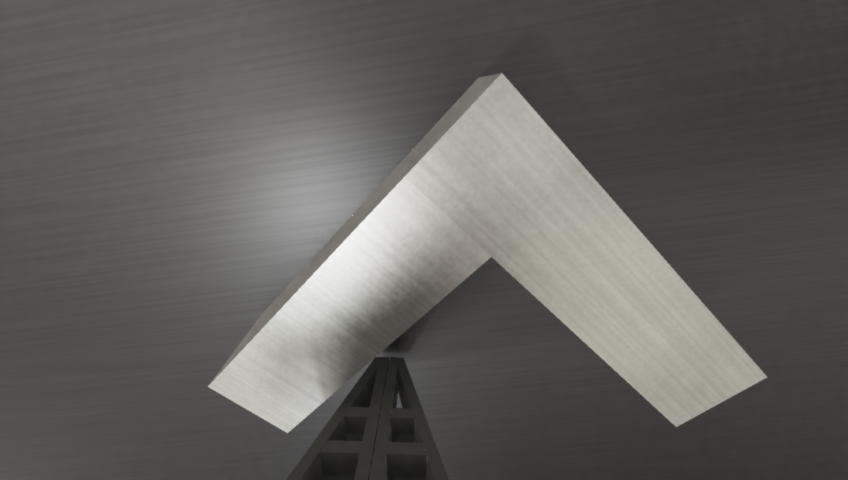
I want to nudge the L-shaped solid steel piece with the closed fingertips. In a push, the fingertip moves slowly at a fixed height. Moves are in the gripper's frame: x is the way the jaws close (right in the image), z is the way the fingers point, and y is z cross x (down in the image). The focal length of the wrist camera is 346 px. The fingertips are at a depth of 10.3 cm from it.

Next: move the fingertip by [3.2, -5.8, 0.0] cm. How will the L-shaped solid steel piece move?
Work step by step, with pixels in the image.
The push goes from [389, 368] to [524, 178].
In the image, it goes mostly up.
The center of mass is at [476, 272]. Projected to the push's height, it's at [472, 256].
The push's line passes through the center of mass.
Pushing up, through the center of mass, slides it with almost no turn.
Answer: It slides along with almost no turn.
